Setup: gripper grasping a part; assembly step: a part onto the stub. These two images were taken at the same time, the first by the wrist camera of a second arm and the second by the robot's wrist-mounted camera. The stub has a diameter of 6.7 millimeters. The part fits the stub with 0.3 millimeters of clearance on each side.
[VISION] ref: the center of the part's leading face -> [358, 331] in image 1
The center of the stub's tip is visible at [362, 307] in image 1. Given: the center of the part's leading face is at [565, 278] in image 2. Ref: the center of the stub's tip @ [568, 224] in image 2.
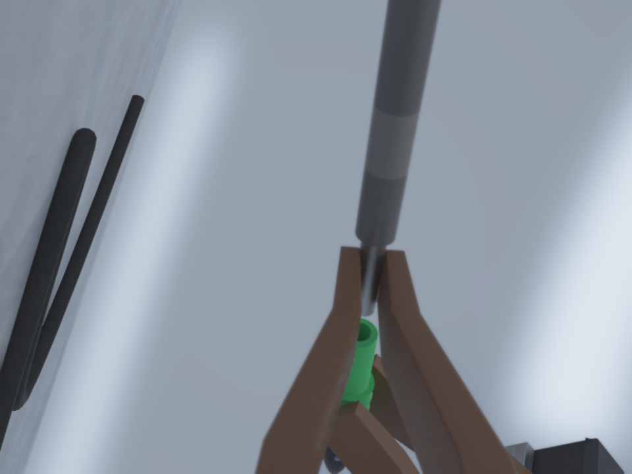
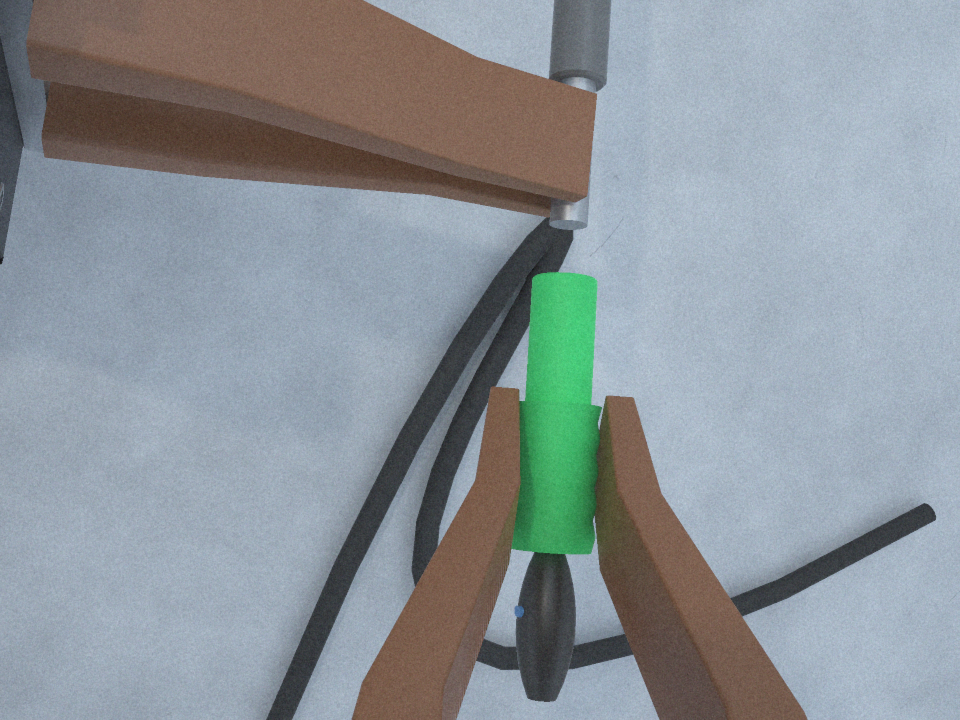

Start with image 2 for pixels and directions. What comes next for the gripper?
It's lined up and straight, so push it straight on.
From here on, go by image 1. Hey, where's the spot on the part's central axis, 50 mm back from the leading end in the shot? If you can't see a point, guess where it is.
[340, 433]
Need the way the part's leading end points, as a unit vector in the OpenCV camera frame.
[0.08, -0.76, -0.64]
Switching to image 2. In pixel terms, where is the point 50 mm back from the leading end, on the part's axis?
[548, 568]
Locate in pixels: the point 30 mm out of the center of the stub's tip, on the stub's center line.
[557, 394]
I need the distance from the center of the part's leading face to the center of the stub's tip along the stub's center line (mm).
10 mm
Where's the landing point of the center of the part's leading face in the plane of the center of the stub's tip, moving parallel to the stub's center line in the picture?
[568, 225]
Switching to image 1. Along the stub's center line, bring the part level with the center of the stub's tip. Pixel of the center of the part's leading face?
[362, 307]
